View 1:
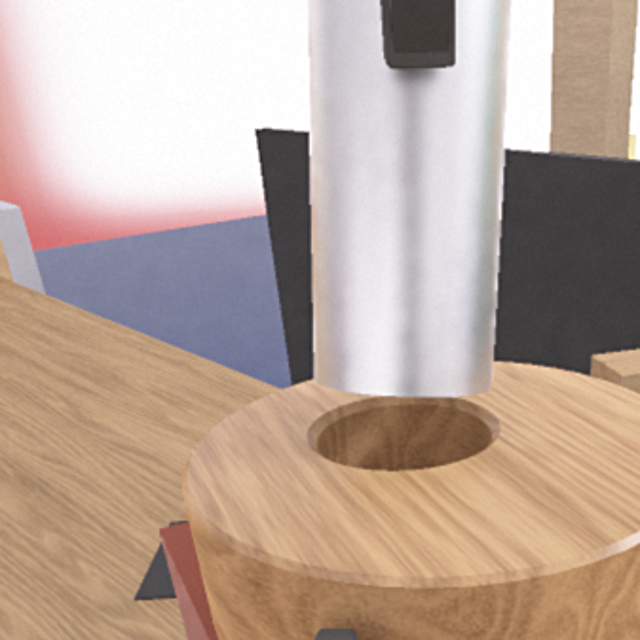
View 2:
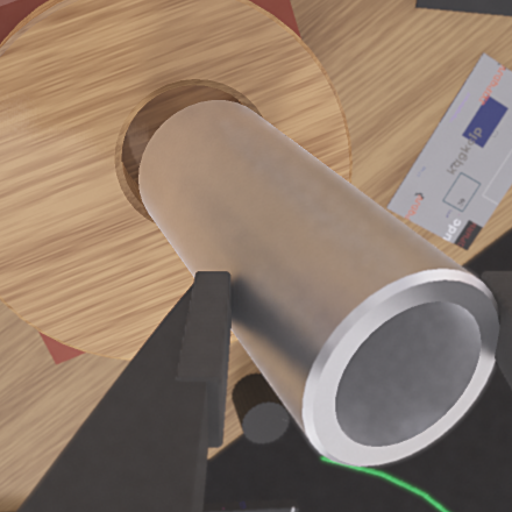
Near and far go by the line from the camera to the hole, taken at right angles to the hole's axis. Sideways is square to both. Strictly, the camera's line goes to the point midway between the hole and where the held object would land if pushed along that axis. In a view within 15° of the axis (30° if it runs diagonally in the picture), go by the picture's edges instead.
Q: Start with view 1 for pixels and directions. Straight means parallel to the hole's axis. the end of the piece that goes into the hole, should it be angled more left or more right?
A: right
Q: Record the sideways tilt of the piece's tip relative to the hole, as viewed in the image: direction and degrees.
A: Left, 5°
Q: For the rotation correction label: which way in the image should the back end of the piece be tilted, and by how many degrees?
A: Left, 5°
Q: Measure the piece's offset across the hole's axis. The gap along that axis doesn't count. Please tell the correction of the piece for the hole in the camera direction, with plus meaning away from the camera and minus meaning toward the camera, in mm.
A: -2.6 mm
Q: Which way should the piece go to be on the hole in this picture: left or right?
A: left
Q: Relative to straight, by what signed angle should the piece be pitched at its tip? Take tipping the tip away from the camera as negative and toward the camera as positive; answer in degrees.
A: -12°
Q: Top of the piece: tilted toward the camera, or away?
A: Away
